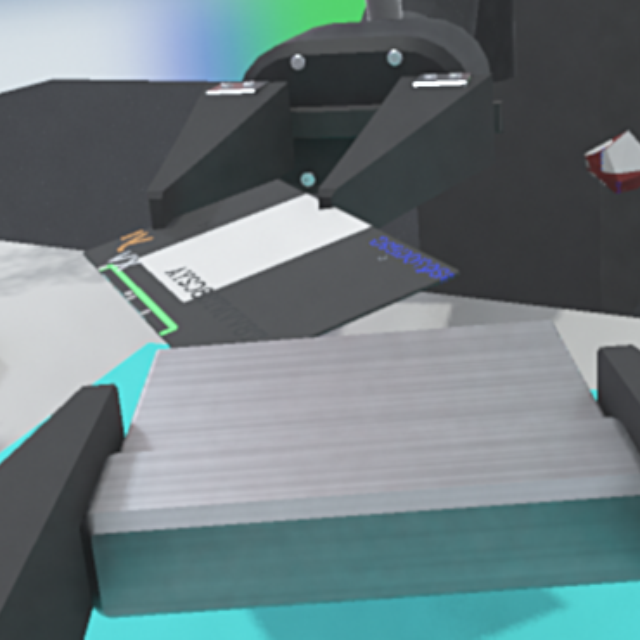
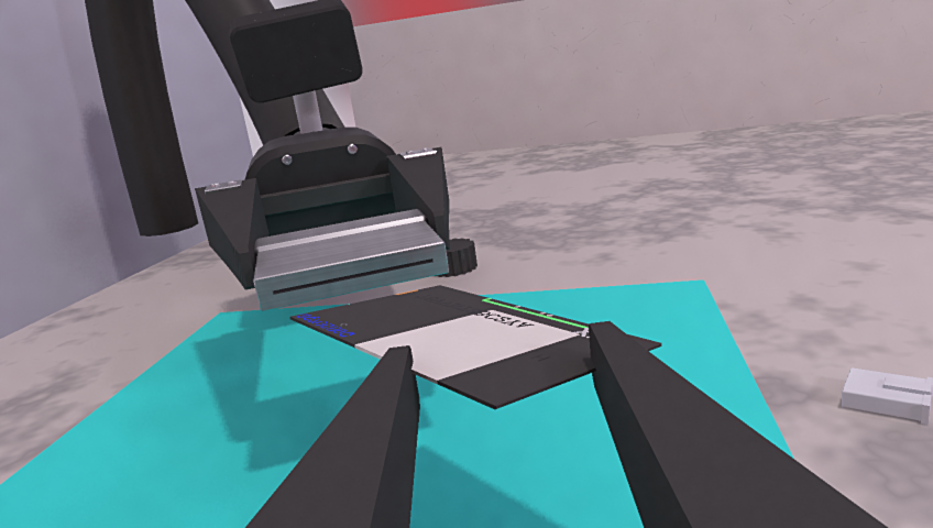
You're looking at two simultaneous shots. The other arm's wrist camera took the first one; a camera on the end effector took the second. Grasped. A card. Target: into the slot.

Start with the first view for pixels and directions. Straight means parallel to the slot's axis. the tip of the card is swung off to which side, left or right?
right
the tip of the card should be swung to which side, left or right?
left
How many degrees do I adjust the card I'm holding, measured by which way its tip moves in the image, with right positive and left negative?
-26°
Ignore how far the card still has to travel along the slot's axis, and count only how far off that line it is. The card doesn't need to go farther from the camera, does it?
No, it doesn't.
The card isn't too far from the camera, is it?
Yes, it is.
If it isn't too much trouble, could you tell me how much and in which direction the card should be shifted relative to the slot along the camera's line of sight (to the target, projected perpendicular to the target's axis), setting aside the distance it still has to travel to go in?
2 mm toward the camera
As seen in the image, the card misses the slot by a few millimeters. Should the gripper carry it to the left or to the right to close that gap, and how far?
To the right, 2 mm
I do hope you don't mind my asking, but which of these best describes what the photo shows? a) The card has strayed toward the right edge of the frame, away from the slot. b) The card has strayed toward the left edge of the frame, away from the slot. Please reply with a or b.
b
